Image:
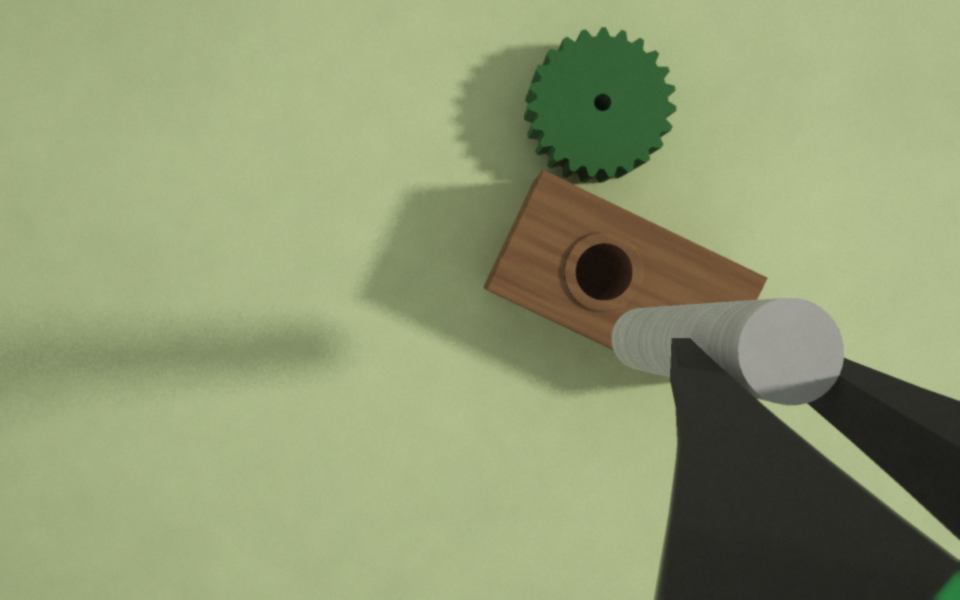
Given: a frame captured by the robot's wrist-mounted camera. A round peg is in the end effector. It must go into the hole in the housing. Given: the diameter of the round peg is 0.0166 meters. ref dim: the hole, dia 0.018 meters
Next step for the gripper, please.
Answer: Tilt the round peg's rear end 4° down in the image, pivoting on its tip. Shift the round peg 3.7 mm left and 17.7 mm up in the image. Then slide it straight in.
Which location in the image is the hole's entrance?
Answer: (604, 271)
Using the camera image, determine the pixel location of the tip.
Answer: (642, 338)
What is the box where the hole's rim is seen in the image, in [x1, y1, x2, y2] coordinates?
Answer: [575, 243, 632, 300]
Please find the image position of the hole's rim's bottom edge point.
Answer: (603, 300)
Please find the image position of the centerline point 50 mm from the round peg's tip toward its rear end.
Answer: (696, 343)
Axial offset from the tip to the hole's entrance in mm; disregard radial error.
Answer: Can't tell exactly when looking along the axis: roughly 30 to 59 mm. A look from the side would help.
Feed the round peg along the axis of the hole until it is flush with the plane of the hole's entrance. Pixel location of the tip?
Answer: (615, 328)
